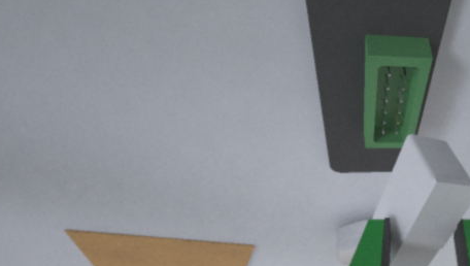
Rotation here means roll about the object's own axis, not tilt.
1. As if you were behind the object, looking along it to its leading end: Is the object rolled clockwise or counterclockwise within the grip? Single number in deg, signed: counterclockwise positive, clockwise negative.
-23

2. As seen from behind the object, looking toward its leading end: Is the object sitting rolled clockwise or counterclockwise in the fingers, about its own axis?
Clockwise
